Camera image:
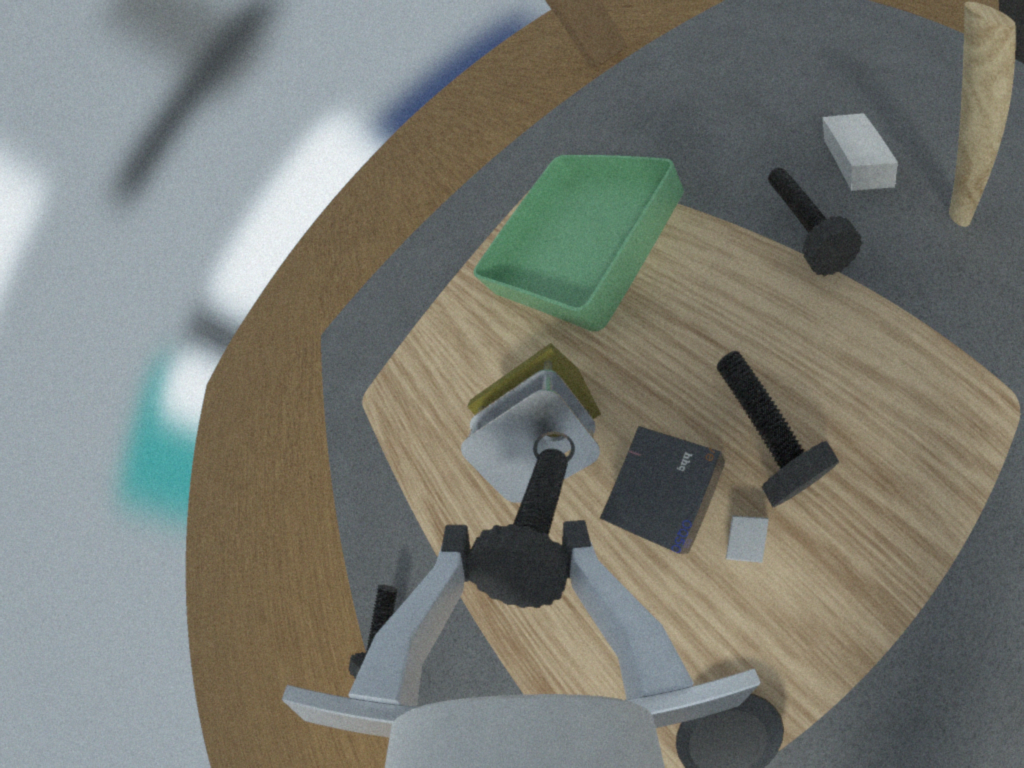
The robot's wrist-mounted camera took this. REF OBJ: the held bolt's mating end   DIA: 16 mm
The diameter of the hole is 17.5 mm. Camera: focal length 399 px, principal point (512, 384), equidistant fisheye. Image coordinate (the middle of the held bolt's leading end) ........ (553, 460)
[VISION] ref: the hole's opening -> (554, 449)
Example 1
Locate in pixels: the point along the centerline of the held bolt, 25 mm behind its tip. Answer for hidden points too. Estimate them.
(543, 492)
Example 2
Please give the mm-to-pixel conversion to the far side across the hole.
1.6
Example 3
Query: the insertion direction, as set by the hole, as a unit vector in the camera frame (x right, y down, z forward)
[0.09, -0.41, 0.91]
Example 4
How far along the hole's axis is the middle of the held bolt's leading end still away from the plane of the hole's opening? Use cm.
0.30 cm
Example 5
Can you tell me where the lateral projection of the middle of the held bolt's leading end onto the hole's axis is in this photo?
(554, 452)
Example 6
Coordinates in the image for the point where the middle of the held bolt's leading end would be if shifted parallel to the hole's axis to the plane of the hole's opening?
(553, 456)
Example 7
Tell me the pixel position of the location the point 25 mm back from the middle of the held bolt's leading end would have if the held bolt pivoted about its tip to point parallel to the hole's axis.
(552, 490)
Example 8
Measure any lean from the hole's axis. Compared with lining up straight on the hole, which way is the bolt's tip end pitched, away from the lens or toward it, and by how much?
Toward the lens, 2°
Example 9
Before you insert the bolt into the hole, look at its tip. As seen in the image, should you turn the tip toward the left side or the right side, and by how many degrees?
The left side, 10 degrees
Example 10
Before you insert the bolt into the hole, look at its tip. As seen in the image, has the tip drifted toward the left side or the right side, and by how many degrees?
The right side, 10 degrees
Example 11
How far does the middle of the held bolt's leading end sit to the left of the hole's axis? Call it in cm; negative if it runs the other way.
0.04
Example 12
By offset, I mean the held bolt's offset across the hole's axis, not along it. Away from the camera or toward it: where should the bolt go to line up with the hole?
Toward it
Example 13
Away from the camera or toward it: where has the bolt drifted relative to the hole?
Away from it
